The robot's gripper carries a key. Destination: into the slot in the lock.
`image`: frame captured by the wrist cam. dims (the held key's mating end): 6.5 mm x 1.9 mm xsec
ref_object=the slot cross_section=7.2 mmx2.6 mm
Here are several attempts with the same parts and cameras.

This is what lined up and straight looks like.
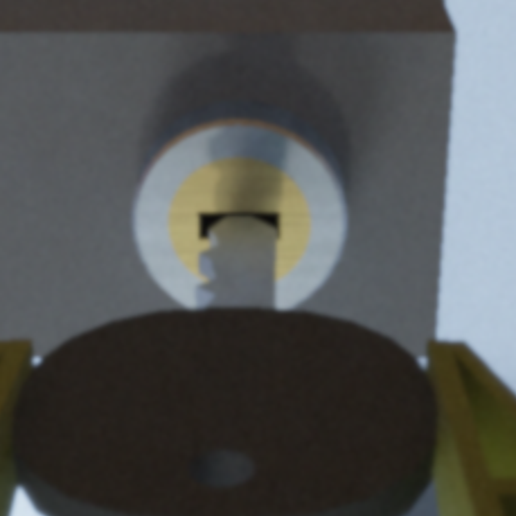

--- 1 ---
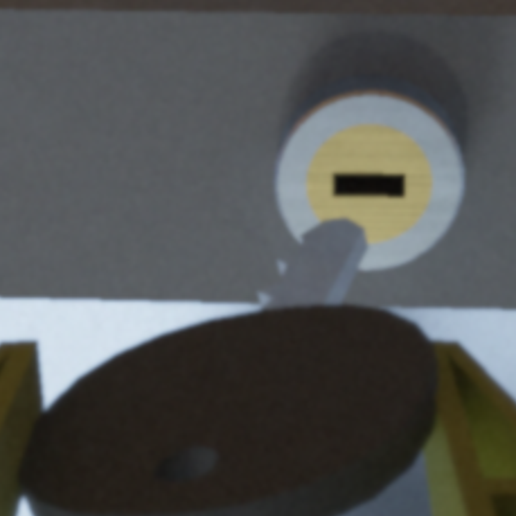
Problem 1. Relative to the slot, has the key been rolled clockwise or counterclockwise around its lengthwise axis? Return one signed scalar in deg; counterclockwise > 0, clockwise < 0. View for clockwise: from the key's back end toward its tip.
14
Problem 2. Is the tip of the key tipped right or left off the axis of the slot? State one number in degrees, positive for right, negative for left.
12

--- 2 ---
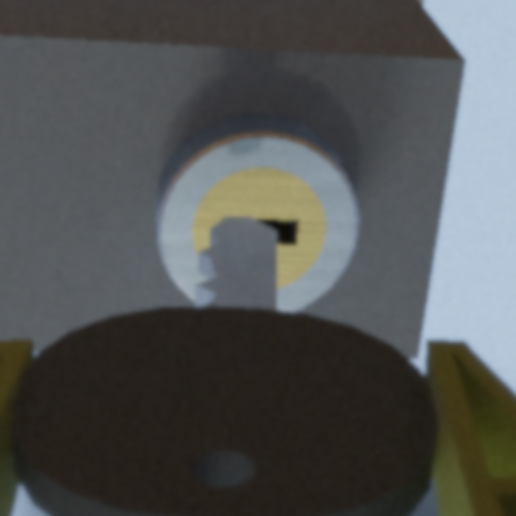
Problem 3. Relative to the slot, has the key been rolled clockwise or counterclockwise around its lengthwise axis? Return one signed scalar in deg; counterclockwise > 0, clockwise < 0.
2
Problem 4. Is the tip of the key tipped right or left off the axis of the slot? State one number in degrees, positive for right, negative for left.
6

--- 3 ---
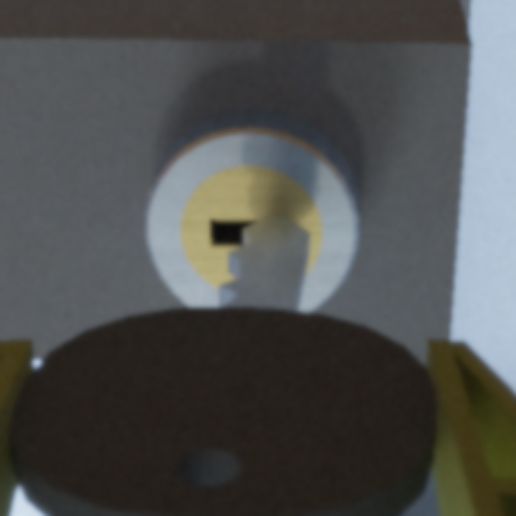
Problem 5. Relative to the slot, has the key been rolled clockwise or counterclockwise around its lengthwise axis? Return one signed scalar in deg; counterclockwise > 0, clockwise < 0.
0
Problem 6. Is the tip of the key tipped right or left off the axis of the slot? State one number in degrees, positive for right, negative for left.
3
